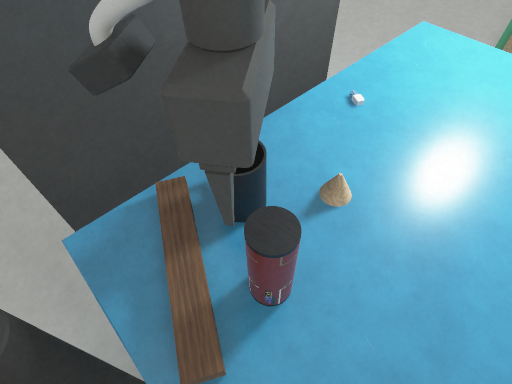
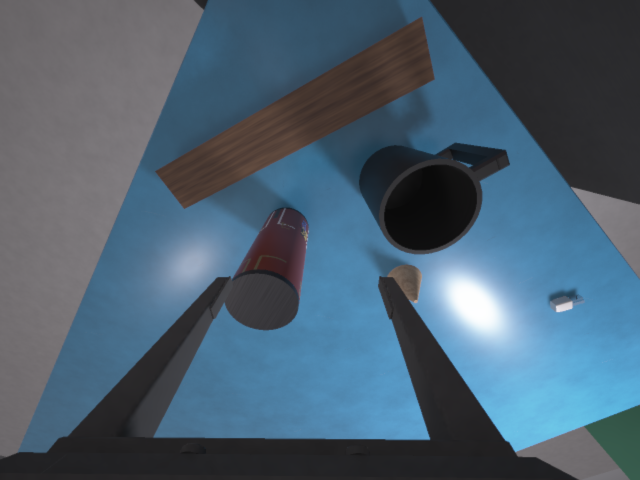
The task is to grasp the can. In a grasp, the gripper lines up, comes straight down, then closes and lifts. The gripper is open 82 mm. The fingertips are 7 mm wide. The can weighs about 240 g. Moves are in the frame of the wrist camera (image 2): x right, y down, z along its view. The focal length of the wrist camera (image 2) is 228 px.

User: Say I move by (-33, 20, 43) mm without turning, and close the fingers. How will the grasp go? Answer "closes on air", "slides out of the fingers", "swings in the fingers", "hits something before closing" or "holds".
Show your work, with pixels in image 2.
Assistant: Open fingertips: (210, 296) and (320, 297)
Their height above the table: 126 mm
Way in: clear.
The fingers overlap it by 8 mm from their tips.
Width at the pads: 52 mm
Once gripped, the pads press on it head-on.
Weight: about 240 g
Center of mass: (277, 255), 2 mm horizontally from the middle of where it's gripped
The pads can hold that.
Answer: holds

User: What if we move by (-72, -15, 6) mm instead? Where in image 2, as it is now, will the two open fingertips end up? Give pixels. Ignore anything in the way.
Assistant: (112, 253) and (251, 253)

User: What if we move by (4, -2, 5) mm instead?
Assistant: (241, 276) and (382, 276)
